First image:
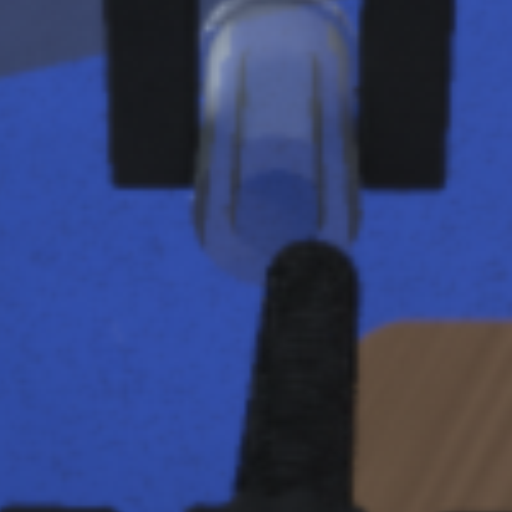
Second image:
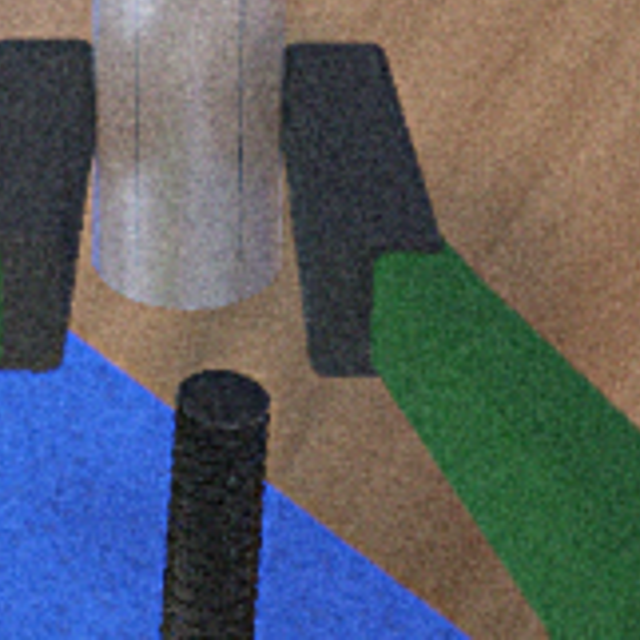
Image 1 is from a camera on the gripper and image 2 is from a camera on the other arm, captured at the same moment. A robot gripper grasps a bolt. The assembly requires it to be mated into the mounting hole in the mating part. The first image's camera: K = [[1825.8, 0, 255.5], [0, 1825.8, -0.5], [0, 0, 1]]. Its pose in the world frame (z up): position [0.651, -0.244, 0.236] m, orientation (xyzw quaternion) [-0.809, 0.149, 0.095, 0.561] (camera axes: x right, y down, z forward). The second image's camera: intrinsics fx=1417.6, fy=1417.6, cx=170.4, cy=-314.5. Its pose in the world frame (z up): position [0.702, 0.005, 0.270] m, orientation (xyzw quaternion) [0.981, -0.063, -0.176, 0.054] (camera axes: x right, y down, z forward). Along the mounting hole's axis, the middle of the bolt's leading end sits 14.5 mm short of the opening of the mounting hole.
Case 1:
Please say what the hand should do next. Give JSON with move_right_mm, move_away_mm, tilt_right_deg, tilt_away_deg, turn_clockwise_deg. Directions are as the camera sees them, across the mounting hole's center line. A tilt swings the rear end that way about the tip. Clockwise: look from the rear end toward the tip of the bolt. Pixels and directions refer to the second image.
{"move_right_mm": -3.7, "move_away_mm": -0.1, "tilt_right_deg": 3, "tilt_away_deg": 3, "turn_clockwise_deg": 0}
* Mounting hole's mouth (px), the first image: (277, 213)
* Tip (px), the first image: (312, 280)
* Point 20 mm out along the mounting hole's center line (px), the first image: (275, 306)
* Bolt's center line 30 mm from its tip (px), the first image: (298, 436)
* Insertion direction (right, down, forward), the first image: [0.02, -0.35, 0.93]
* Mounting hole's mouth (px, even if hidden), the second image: (187, 257)
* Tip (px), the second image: (223, 393)
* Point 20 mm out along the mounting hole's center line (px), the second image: (185, 444)
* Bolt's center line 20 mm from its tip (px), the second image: (210, 581)
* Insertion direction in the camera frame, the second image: [0.01, -0.99, -0.11]
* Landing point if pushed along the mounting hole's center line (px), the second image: (224, 258)
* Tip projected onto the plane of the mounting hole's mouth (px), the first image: (311, 214)
